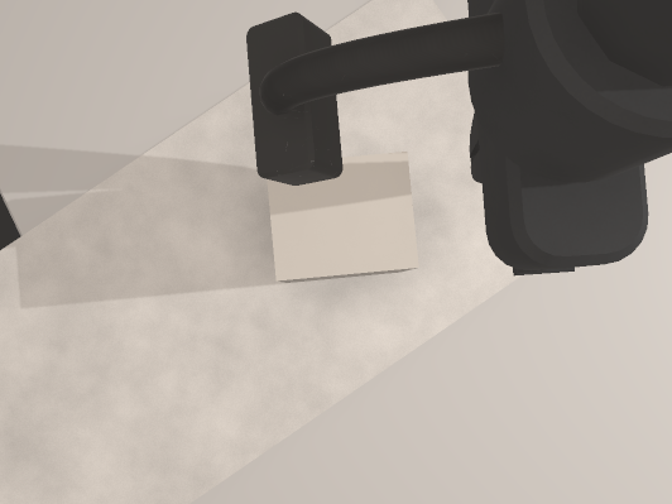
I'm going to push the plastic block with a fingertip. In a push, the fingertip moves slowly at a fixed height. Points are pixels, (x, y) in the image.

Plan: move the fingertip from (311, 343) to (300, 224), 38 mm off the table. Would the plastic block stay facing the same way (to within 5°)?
No
